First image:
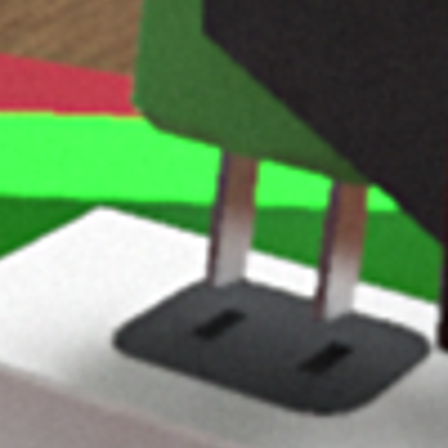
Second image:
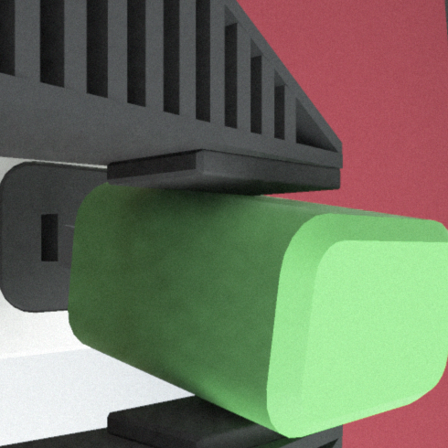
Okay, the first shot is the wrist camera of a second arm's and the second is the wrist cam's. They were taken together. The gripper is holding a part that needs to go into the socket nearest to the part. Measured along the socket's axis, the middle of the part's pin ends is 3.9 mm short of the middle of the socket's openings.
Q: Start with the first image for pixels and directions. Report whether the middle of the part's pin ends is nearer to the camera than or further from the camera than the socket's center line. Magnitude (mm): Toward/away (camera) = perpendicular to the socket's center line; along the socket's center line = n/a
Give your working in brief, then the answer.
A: The first image: leading end at [277, 300], socket at [271, 341]
The second image: leading end at [101, 245], socket at [86, 237]
Let g be the gap along the axis, d the offset away from the first image's camera, and s the offset to the right in the first image
s ≈ 0.4 mm
In the first image it looks 4.1 mm out along the axis: 0.9 g + 0.44 d = 4.1
In the second image it looks 1.3 mm across the axis (down is positive): 0.88 d + 0.47 s = 1.3
Solving: g = 3.9 mm, d = 1.3 mm
Final answer: Further, 1.3 mm

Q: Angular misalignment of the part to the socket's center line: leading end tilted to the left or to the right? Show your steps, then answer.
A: Leading end at [277, 300]
10 mm back along its center line: [290, 204]
If it were straight, that would be at [281, 208]
The difference has a component of 8.2 px to the right
At about 10.05 px/mm, that's 8.2 / 10.05 = 0.8 mm
Its back end leans asin(0.8 / 10) = 5° that way, so its leading end points to the left
Final answer: Left

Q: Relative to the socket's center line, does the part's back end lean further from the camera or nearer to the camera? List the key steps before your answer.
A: If it were straight, the part would be seen about 65° from end-on
It's seen about 73° from end-on
Its back end leans 73 - 65 = 8° further from the camera, so its leading end points nearer to the camera
Final answer: Further
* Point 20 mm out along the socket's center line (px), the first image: [280, 155]
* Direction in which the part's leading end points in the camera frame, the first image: [-0.12, 0.98, 0.16]
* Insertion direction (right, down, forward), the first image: [-0.04, 0.96, 0.29]
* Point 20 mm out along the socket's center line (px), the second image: [162, 236]
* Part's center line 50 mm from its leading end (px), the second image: [345, 312]
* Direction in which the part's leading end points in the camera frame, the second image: [-0.75, -0.16, 0.64]
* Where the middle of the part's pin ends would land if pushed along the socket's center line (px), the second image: [88, 245]
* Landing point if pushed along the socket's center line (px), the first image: [275, 335]

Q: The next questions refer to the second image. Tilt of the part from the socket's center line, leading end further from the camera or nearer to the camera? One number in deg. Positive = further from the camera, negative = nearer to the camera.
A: 1

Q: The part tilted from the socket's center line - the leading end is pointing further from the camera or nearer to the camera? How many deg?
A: Further, 1°
